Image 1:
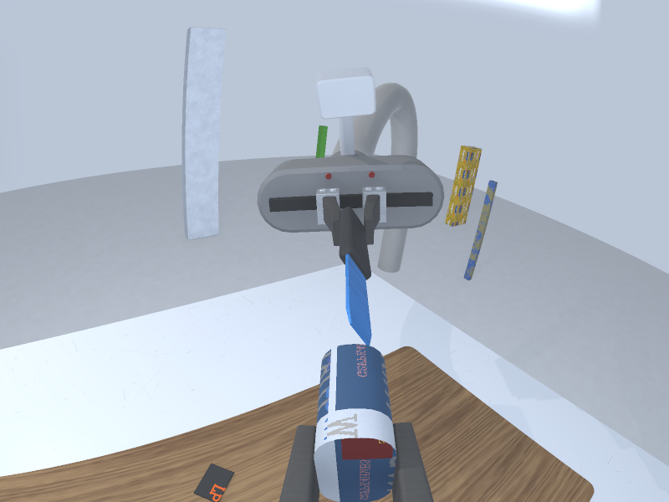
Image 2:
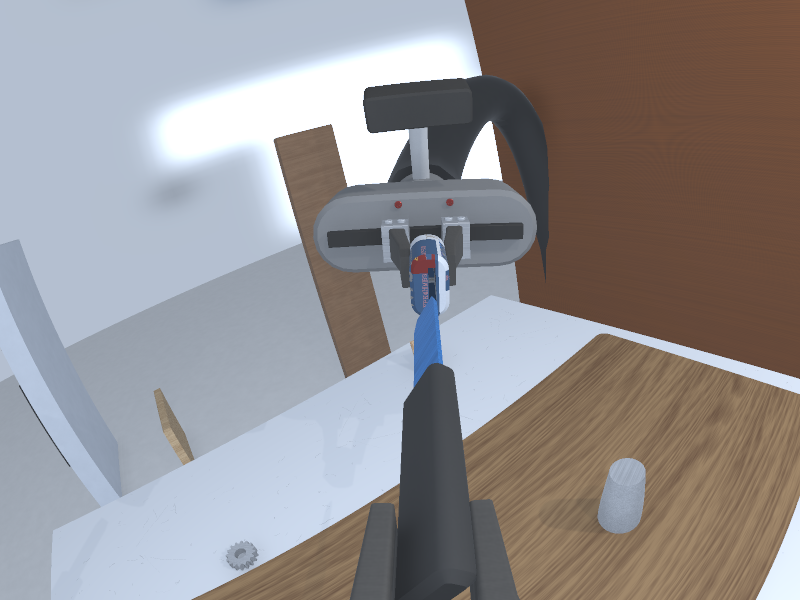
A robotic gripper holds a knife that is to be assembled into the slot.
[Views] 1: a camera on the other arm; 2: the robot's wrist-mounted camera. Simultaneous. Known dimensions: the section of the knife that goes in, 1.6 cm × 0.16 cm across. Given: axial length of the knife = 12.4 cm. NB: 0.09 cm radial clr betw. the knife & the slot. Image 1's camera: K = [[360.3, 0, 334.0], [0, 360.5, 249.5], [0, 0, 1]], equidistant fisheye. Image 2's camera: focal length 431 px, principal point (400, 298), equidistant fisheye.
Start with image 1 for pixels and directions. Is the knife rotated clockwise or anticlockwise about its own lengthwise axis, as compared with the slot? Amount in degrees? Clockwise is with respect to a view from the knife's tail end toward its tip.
clockwise, 31°

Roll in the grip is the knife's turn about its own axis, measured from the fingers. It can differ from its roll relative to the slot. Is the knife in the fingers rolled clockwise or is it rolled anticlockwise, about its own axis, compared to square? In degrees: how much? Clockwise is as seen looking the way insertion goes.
clockwise, 31°

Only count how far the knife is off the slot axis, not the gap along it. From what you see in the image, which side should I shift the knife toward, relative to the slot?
The left

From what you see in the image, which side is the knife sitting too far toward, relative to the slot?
The right

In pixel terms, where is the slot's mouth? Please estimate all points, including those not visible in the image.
(349, 378)

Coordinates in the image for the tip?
(359, 335)

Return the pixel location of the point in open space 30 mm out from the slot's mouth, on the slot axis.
(348, 321)

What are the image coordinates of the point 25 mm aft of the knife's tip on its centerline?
(357, 298)

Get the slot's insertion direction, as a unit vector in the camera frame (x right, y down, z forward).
[-0.02, 0.40, -0.91]

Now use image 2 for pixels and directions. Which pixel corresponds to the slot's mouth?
(432, 285)

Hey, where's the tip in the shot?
(425, 308)

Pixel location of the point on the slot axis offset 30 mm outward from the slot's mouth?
(435, 315)

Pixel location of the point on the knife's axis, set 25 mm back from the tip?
(426, 338)

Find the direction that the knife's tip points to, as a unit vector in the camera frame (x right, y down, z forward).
[0.03, -0.42, 0.91]

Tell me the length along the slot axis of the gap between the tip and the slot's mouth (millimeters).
22 mm

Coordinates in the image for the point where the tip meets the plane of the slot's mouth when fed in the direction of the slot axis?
(424, 287)

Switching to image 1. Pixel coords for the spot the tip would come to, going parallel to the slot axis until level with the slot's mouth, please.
(362, 378)
